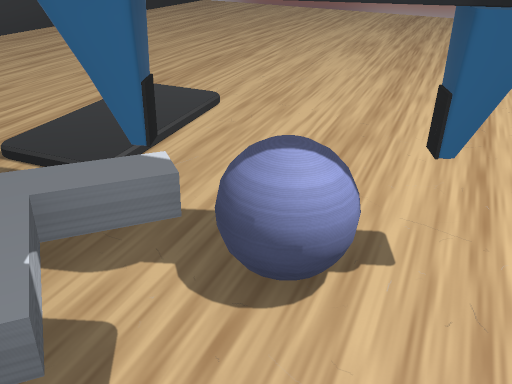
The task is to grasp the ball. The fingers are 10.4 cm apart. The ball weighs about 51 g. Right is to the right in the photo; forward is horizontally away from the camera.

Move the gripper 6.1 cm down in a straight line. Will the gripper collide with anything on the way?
Yes.
